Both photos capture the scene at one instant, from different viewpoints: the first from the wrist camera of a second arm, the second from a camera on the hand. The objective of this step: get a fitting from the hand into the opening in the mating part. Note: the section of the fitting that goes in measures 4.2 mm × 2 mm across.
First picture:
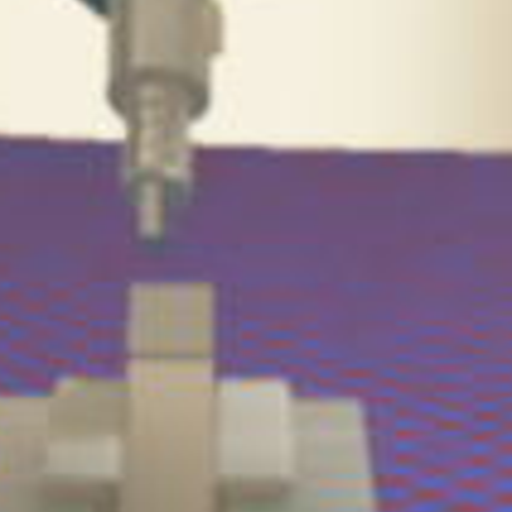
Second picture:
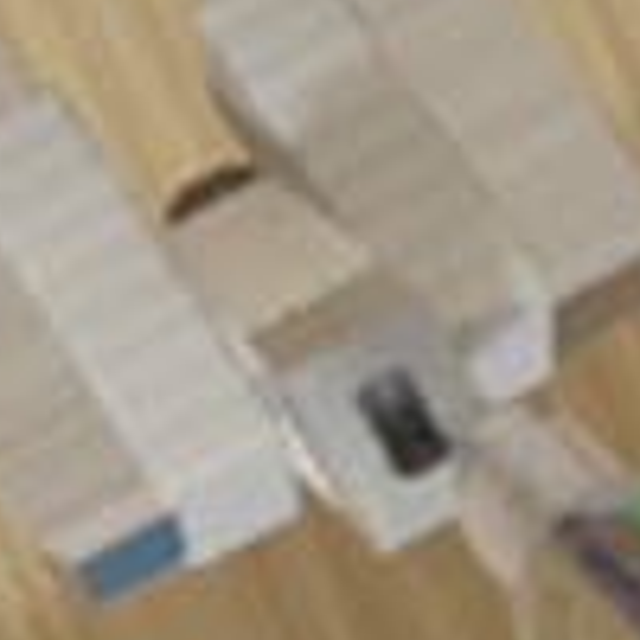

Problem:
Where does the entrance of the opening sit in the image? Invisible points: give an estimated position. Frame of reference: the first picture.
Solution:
(172, 299)
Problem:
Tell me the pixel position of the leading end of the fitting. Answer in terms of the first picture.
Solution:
(155, 244)
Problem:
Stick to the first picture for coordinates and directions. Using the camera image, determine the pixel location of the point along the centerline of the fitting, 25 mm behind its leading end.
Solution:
(160, 6)
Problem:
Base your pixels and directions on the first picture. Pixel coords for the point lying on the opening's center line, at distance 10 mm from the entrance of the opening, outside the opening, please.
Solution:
(174, 191)
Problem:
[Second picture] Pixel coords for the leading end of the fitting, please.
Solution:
(479, 442)
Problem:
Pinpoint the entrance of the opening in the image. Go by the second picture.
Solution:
(404, 425)
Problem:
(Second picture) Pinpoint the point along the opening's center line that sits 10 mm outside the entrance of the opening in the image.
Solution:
(485, 497)
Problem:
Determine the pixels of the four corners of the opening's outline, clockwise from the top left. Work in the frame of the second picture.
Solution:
(352, 394), (405, 365), (457, 457), (404, 486)
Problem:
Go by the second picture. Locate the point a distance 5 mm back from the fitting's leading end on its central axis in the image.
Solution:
(531, 494)
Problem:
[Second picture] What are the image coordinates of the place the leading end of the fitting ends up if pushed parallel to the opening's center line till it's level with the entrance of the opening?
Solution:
(438, 408)
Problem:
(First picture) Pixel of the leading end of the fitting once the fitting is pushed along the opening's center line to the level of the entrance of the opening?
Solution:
(154, 299)
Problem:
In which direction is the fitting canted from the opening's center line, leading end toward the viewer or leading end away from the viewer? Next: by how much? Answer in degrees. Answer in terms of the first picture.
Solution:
toward, 9°
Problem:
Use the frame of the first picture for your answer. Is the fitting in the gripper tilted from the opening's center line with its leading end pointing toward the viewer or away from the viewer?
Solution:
toward
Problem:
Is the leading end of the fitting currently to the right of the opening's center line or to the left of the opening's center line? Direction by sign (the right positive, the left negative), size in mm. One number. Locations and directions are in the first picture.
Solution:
-1.6
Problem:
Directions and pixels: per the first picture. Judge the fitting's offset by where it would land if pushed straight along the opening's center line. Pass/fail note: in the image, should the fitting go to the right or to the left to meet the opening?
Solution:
To the right
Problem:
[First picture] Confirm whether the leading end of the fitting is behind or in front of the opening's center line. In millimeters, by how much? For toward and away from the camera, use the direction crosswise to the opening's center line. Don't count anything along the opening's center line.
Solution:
behind, 0.1 mm
